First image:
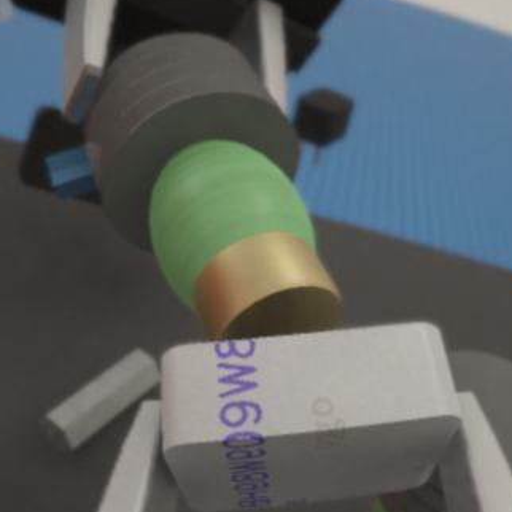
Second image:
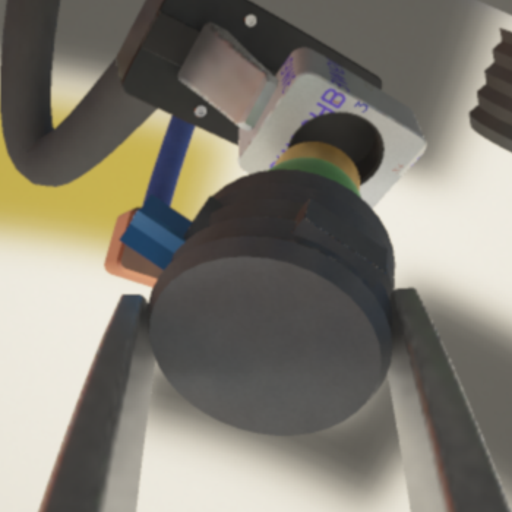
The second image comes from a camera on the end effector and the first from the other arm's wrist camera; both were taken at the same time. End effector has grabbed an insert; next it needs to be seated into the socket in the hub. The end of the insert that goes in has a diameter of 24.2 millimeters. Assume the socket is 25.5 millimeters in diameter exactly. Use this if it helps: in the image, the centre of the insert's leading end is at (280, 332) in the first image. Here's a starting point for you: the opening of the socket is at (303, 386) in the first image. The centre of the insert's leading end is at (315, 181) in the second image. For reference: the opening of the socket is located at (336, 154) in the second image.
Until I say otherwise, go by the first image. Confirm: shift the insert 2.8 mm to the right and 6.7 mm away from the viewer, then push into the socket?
Not yet. Tilt the insert's rear end 16.7 deg to the right and 2.4 deg toward the viewer, pivoting on its tip. Then make that move, and push it straight in.
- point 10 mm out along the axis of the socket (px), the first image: (296, 338)
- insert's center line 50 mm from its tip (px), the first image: (194, 158)
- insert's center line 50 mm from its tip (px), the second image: (283, 287)
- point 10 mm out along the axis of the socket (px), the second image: (340, 175)
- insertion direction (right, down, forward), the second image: [-0.01, -0.61, 0.79]
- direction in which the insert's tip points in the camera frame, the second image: [0.20, -0.43, 0.88]
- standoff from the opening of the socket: 7.7 mm
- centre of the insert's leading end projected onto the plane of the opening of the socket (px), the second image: (313, 165)
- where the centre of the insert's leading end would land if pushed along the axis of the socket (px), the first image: (285, 371)
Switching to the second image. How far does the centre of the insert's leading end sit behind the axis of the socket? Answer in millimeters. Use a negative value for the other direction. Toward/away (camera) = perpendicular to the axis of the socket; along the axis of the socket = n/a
2.6
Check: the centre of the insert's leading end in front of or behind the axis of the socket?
behind
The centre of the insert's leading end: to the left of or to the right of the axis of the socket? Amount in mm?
left, 6.7 mm
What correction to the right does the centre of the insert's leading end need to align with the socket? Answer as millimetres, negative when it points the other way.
6.7
